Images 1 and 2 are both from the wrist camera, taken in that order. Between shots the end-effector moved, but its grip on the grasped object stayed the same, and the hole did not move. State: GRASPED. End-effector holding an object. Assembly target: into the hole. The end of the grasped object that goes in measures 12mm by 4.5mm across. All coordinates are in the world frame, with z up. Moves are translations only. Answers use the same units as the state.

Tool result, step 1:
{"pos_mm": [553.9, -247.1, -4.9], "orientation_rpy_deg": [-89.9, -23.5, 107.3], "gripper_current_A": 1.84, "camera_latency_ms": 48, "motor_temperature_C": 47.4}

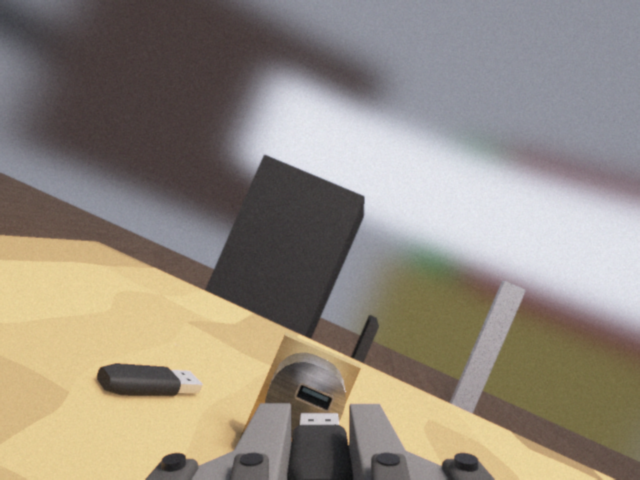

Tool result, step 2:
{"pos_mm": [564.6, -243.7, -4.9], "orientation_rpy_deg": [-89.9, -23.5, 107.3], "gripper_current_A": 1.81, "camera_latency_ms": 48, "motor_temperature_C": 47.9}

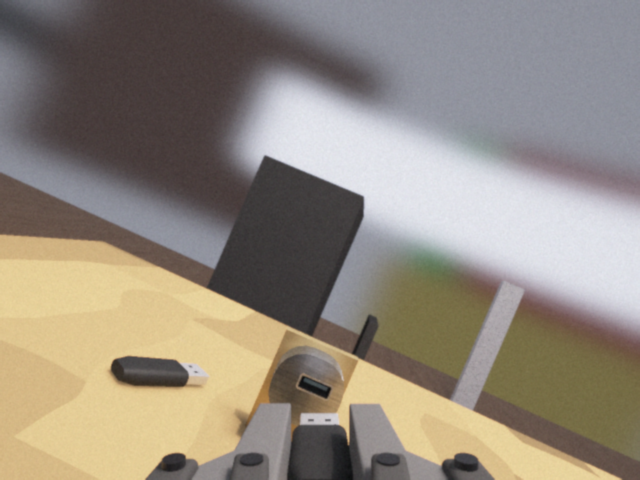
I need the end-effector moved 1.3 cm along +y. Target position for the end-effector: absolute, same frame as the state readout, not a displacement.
[564.6, -230.7, -4.9]
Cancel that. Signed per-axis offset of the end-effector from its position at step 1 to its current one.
[10.7, 3.4, 0.0]
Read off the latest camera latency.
48 ms
